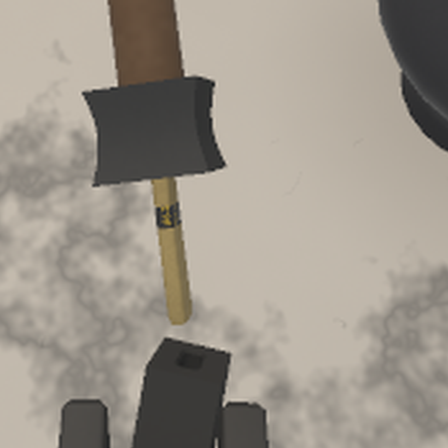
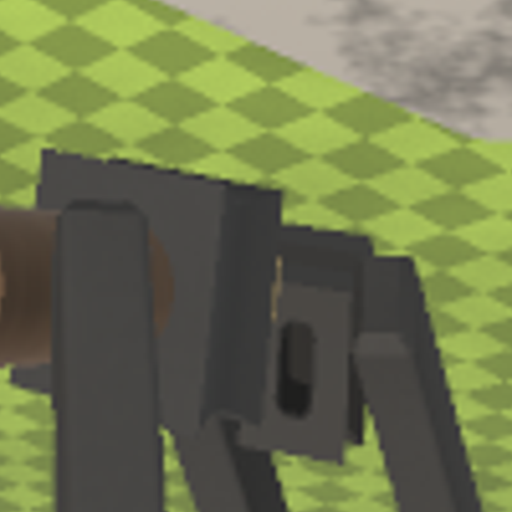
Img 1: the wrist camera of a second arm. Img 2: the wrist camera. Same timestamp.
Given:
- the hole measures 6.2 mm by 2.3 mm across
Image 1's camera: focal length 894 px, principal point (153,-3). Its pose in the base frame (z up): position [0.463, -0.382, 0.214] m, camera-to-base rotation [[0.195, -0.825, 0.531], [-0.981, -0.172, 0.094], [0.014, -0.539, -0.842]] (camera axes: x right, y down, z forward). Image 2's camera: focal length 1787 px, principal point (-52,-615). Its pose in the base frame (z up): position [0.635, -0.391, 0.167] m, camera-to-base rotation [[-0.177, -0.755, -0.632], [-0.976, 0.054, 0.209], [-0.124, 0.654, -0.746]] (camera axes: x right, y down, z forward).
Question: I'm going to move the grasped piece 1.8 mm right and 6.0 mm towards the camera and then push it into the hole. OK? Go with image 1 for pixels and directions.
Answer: Not yet. Tilt the grasped piece's rear end 18 degrees right and 4 degrees towards the camera, pivoting on its tip. Then make that move, and push it straight in.
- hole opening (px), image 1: (190,359)
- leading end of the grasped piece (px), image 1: (181,320)
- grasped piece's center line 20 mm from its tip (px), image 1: (159,150)
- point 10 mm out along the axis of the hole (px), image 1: (206,268)
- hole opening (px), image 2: (295,369)
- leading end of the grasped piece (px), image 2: (268,284)
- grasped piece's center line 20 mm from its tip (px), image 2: (164,285)
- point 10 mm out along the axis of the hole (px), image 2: (290,388)
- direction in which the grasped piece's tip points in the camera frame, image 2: [0.50, 0.39, 0.77]
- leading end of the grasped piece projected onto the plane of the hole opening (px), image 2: (269,282)
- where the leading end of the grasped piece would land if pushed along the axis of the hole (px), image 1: (178,340)

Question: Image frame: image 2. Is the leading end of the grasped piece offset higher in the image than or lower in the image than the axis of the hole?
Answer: higher

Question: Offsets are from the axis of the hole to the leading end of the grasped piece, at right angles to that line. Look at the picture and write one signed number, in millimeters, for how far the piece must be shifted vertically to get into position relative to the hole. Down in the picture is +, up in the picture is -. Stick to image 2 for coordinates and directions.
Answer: +6.1 mm
